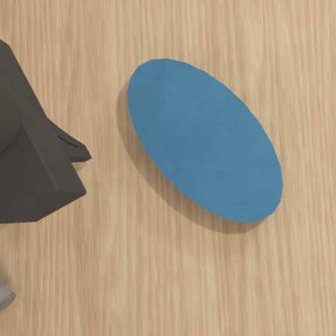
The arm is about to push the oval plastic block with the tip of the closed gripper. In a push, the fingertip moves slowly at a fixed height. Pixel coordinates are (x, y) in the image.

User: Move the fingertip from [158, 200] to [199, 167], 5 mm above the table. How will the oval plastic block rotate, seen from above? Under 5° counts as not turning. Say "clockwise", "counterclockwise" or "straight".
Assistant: counterclockwise
